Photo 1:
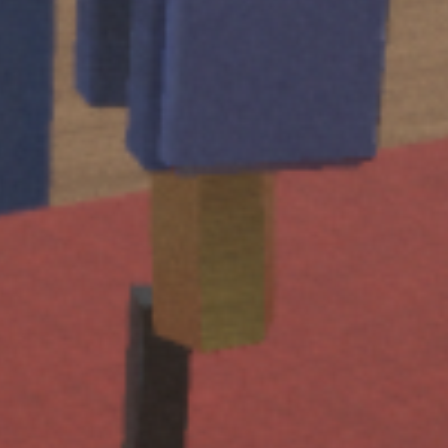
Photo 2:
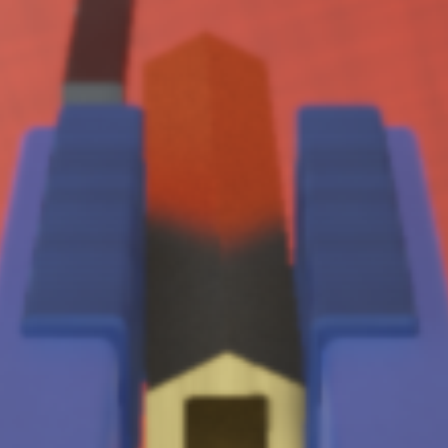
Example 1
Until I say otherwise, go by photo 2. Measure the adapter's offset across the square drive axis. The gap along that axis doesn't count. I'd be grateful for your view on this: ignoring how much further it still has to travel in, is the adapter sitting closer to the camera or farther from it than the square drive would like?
closer
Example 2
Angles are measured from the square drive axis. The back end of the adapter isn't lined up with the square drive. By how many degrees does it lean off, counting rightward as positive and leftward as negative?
+2.8°
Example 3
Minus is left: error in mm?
11.5 mm
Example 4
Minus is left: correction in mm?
-11.5 mm
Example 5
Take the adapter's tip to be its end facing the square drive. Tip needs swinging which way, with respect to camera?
Away from the camera.
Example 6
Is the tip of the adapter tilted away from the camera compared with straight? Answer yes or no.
no
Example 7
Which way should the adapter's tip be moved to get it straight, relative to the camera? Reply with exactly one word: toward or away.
away
